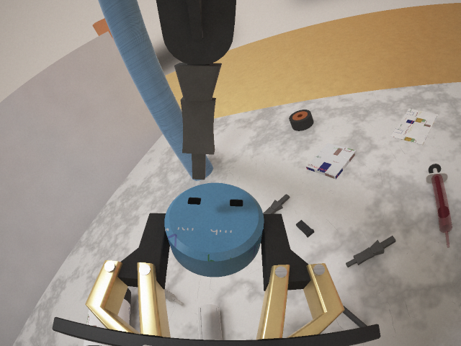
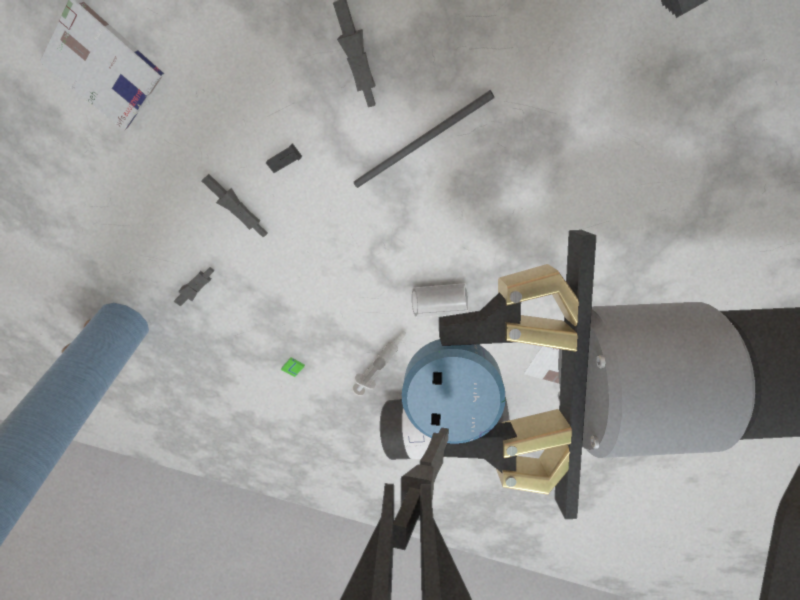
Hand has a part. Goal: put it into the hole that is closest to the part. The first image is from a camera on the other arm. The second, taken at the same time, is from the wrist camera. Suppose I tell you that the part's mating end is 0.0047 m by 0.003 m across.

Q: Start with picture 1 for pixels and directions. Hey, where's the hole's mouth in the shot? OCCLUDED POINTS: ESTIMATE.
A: x=194, y=200

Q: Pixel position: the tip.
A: x=199, y=177

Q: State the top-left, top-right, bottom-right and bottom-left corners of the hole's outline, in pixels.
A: x=189, y=197, x=201, y=198, x=199, y=204, x=187, y=203

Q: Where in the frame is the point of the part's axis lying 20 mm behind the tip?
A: x=198, y=126

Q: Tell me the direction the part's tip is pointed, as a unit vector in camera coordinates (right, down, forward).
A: [-0.04, 0.87, 0.50]

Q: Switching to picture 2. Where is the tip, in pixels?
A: x=444, y=433

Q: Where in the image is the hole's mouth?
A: x=435, y=419

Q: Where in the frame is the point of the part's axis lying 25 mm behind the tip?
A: x=428, y=469

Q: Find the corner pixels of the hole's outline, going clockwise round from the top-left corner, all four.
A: x=431, y=413, x=440, y=413, x=440, y=425, x=431, y=425

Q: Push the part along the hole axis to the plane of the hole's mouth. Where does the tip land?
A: x=444, y=411

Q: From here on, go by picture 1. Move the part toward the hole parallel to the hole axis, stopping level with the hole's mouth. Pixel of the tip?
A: x=202, y=207

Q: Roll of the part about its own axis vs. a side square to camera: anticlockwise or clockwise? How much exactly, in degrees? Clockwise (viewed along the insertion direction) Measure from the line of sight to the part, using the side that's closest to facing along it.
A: Hard to tell from this view: somewhere between 17° clockwise and 13° anticlockwise. I'd look again from closer, or from another side.

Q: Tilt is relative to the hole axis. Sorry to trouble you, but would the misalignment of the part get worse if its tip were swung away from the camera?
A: No

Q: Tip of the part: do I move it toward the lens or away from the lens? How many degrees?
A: Away from the lens, 11°

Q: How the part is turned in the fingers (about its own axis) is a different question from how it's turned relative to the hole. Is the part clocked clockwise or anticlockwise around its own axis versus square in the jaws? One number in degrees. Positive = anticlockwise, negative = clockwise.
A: 0

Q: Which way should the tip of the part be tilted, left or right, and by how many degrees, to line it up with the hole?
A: Right, 4 degrees

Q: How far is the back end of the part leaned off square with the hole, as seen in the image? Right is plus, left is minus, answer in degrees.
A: 4°

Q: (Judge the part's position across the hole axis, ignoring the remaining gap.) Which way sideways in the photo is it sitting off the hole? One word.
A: right

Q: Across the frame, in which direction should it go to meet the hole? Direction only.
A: left

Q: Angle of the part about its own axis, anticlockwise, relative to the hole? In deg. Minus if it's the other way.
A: +1

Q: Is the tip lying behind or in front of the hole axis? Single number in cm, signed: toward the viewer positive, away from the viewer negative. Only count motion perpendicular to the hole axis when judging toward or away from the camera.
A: +0.4

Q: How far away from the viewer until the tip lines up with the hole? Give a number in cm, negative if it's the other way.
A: +0.4

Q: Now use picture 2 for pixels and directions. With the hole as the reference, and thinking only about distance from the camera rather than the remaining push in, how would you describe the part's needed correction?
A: Further from the camera

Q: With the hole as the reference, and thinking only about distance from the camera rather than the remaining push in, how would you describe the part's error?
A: Closer to the camera than the target
